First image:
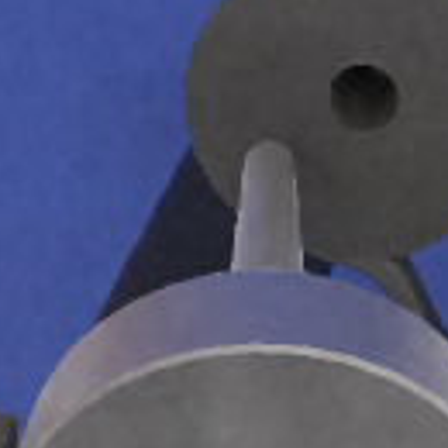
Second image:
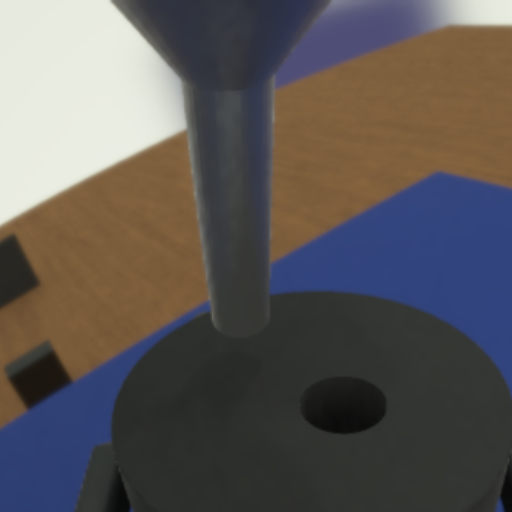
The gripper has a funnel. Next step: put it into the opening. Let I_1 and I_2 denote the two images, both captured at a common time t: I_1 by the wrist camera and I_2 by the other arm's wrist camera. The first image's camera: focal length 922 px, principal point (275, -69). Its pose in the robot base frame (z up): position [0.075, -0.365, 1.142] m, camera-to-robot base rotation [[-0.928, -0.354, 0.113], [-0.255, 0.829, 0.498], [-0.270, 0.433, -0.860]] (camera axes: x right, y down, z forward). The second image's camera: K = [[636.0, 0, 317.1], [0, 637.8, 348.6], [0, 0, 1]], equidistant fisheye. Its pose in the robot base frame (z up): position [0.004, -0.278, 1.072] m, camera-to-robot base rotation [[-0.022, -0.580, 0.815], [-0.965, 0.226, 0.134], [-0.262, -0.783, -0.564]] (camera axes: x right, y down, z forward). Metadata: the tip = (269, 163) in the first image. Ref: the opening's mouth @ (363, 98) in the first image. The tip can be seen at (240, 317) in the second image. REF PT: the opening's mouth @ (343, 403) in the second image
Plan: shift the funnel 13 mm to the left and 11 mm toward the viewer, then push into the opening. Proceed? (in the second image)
No. That move goes the wrong way. Swing the funnel's rear end 2 degrees to the left and 11 degrees away from the viewer, pivoting on its tip. Move the funnel 13 mm to the right and 11 mm toward the viewer. Then push it straight in.

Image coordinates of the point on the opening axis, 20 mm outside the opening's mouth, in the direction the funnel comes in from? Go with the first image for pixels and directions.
(349, 151)

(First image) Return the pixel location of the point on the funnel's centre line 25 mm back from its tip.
(267, 250)

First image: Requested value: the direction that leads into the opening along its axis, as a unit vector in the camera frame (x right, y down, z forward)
[0.20, -0.22, 0.96]

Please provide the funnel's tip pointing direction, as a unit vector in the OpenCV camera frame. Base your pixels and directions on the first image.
[0.00, -0.24, 0.97]

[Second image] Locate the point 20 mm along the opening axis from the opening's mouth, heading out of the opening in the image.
(344, 271)

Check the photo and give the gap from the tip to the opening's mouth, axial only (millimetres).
7

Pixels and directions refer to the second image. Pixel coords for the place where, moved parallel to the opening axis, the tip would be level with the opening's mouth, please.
(245, 359)

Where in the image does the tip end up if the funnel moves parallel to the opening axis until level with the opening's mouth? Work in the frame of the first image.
(278, 144)

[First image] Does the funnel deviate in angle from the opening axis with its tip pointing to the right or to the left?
Left

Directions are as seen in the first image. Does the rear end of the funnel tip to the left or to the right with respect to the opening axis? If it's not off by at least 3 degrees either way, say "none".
Right
